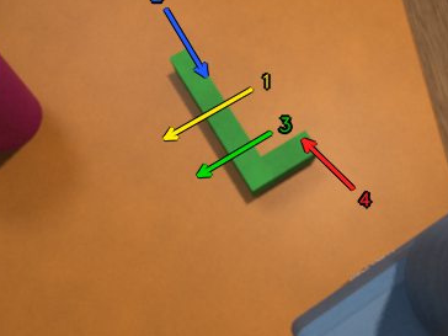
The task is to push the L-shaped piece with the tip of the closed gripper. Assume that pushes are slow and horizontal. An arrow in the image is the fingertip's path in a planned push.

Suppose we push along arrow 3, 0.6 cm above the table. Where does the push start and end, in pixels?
From (270, 133) to (199, 175)

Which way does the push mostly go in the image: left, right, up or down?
left

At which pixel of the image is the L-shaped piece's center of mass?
(237, 129)

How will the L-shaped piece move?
It slides, and turns clockwise by about 40° (seen from above).
